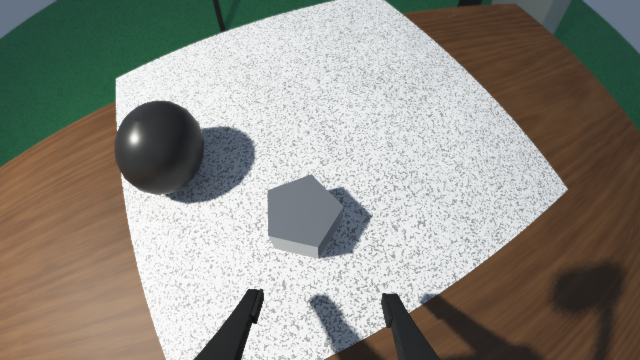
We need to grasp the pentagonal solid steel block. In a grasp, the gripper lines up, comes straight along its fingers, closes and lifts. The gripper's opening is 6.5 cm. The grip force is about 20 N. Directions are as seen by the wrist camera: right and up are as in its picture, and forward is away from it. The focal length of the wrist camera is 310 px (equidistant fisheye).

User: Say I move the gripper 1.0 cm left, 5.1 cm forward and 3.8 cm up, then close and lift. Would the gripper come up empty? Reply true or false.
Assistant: false
